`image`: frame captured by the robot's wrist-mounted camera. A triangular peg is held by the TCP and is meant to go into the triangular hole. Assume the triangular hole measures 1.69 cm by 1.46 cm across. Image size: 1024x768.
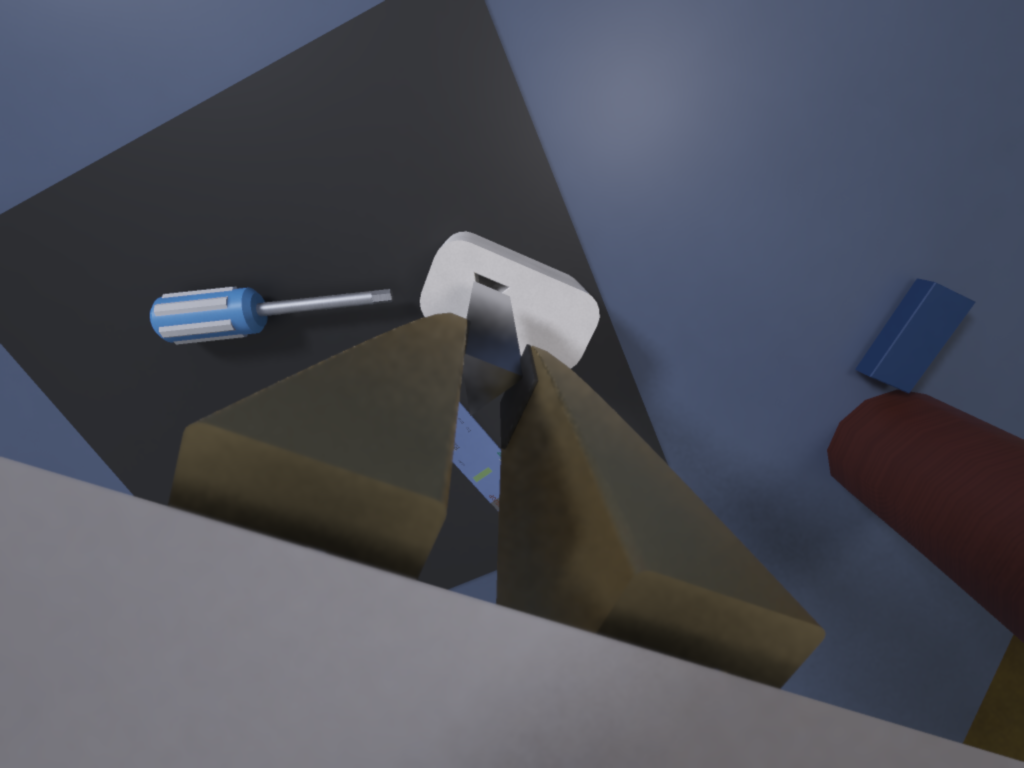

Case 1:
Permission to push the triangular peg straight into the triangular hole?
Yes. It's lined up and straight, so push it straight in.
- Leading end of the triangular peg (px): [487, 299]
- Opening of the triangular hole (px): [487, 290]
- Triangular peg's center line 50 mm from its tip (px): [486, 329]
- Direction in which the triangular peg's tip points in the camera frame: [-0.04, -0.35, 0.93]
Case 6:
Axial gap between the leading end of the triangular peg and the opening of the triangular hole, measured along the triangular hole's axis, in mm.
Unclear from nearly end-on: roughly 12 to 36 mm. A look from the side would help.
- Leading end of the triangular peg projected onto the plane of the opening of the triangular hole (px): [487, 289]
